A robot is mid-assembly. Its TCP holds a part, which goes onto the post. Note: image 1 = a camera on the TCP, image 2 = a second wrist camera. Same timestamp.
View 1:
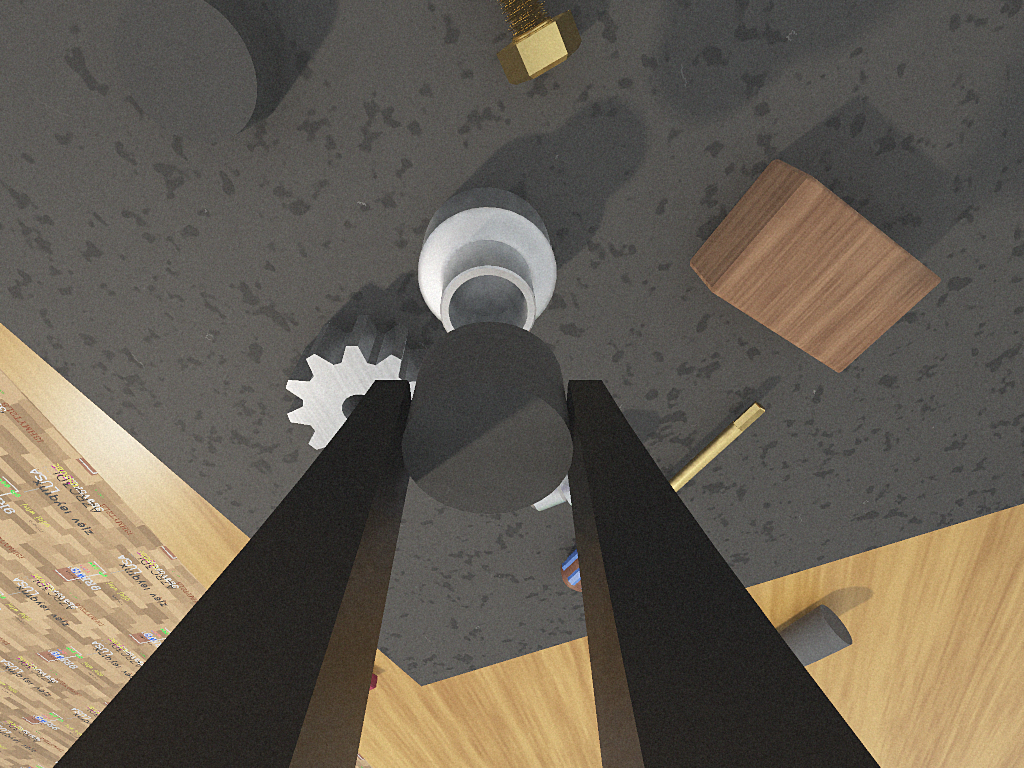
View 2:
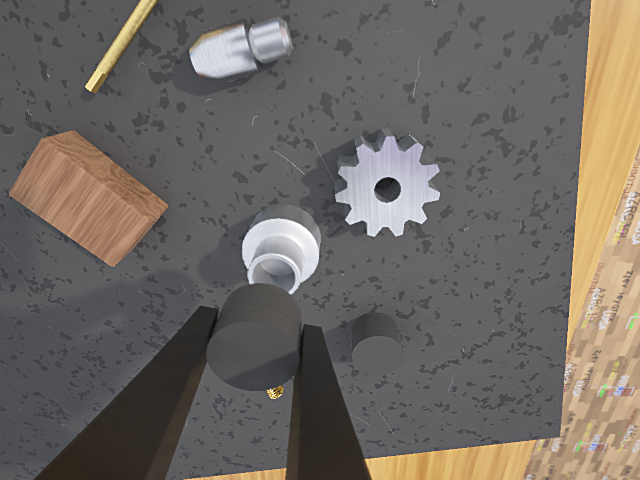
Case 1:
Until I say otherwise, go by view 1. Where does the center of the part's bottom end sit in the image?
(490, 385)
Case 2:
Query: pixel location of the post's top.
(488, 312)
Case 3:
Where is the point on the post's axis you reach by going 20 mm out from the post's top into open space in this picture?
(489, 357)
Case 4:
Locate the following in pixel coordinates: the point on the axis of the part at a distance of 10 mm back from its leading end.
(489, 417)
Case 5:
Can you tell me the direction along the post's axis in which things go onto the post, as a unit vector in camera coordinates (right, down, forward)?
[-0.04, -0.57, 0.82]
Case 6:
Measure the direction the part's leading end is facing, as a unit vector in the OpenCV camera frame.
[0.00, -0.57, 0.82]
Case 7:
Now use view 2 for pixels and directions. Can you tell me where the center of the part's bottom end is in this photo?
(262, 315)
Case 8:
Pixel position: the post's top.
(273, 277)
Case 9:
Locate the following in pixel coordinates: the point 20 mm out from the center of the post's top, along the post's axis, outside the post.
(265, 307)
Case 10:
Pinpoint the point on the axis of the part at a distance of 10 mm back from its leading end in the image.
(258, 335)
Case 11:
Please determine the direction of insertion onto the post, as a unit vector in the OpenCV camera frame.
[0.04, -0.44, 0.90]
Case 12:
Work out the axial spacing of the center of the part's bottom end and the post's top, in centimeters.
2.7 cm
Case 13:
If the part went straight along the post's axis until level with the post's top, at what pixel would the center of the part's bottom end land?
(274, 274)
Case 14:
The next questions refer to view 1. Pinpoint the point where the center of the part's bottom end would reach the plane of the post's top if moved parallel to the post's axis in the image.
(488, 318)
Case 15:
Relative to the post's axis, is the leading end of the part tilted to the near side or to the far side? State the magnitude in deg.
0°
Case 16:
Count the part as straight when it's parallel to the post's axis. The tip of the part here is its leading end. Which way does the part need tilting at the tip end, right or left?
Left
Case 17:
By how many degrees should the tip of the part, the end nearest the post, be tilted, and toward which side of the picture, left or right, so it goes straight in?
2° to the left
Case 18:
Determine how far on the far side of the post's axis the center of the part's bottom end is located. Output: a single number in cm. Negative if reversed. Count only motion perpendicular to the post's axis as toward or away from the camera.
+0.2
